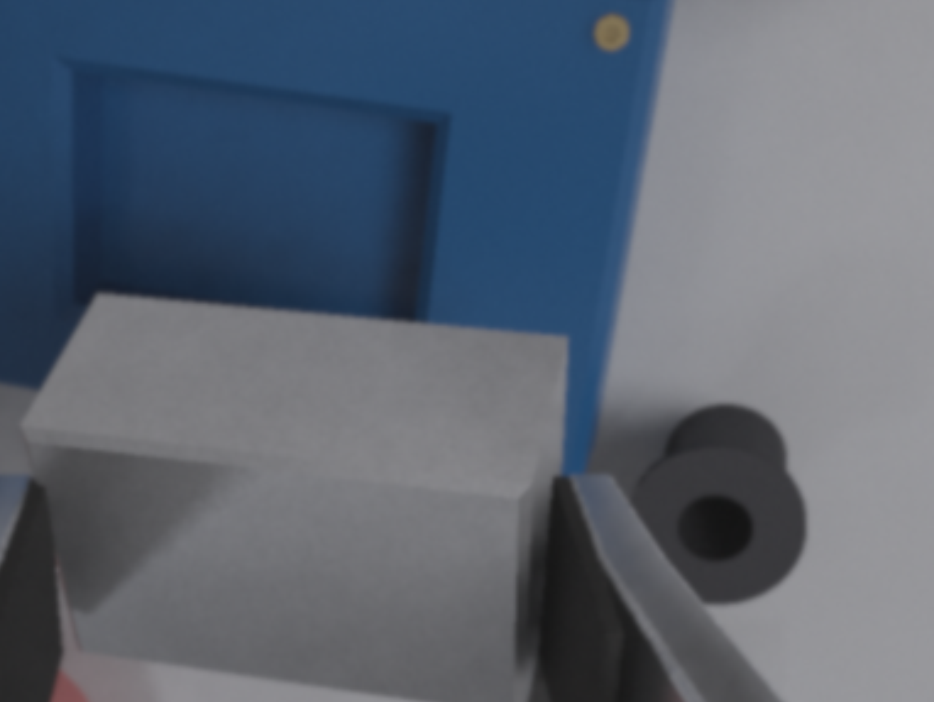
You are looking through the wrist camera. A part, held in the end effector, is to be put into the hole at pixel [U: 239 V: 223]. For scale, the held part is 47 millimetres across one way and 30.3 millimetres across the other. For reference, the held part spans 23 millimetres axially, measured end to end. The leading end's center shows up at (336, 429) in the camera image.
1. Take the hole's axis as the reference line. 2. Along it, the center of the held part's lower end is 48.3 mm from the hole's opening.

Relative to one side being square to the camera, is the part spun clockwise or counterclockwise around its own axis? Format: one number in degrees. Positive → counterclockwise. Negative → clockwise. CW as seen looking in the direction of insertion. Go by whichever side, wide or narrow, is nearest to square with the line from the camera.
19
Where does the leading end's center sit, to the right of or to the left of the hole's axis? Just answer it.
right
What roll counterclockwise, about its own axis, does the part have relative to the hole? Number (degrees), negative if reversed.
4
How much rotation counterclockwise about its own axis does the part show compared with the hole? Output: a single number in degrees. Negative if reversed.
4
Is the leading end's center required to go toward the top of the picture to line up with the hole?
yes
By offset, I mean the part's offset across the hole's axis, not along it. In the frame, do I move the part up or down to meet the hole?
up
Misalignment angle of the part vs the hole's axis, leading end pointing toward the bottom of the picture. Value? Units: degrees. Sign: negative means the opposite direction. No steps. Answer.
-16
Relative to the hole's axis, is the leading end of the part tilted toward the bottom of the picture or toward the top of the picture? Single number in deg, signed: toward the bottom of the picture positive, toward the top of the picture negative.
-16
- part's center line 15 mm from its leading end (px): (299, 526)
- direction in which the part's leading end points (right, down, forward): [0.26, -0.71, 0.66]
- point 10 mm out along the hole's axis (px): (214, 246)
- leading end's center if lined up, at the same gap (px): (98, 355)
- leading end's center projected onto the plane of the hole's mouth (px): (433, 281)
